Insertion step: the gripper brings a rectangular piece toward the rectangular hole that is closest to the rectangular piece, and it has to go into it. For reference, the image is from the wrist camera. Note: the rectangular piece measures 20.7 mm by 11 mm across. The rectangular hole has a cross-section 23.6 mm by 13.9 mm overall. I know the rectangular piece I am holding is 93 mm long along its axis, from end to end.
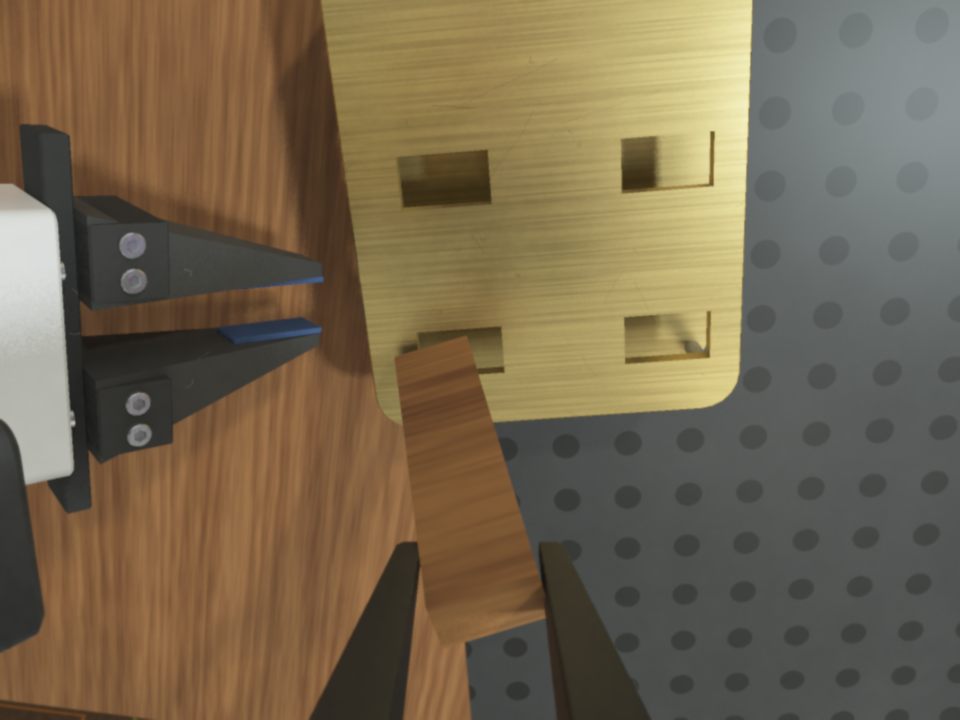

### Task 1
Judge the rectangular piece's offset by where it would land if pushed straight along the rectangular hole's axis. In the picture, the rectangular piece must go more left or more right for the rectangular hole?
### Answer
More right
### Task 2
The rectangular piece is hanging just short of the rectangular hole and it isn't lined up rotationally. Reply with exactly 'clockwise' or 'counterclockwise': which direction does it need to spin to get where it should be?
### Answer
clockwise
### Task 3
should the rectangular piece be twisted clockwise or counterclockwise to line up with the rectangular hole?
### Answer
clockwise
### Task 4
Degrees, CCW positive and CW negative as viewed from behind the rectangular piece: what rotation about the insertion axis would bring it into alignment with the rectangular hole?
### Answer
-10.1°
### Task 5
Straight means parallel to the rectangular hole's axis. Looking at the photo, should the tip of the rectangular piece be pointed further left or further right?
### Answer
It should be pointed further right.
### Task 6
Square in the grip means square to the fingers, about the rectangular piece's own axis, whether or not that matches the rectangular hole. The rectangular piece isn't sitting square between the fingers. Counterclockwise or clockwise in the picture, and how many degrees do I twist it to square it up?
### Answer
Clockwise, 14.3°
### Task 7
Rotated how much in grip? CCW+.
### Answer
+14.3°
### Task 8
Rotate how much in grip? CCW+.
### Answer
-14.3°
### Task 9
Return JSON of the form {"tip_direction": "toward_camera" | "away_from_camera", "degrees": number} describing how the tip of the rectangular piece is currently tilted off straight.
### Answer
{"tip_direction": "toward_camera", "degrees": 6.1}
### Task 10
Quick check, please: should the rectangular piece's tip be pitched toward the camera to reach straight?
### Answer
No
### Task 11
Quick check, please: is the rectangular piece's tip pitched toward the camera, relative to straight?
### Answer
Yes
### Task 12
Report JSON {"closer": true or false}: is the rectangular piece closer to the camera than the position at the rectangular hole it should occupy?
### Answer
{"closer": false}
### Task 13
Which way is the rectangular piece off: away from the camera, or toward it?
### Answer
away
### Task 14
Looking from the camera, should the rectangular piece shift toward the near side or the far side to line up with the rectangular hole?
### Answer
Near side
